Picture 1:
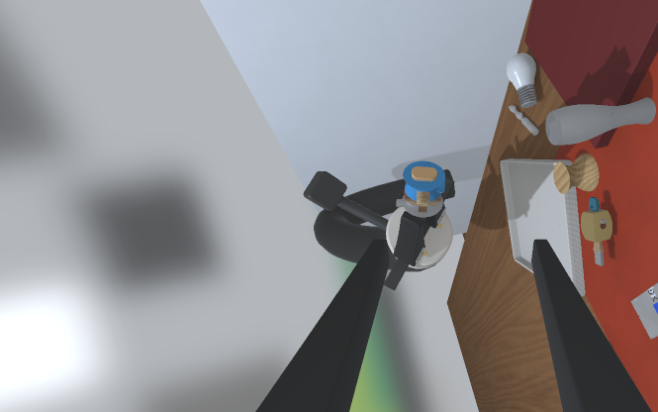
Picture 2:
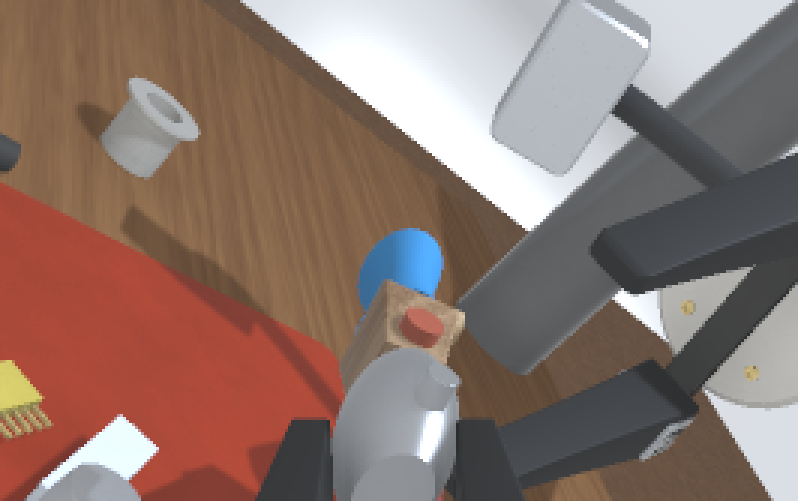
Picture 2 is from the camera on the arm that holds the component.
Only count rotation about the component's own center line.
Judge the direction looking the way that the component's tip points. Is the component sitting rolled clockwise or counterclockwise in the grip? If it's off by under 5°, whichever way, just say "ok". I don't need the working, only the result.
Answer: clockwise
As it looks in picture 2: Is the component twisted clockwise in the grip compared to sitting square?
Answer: yes
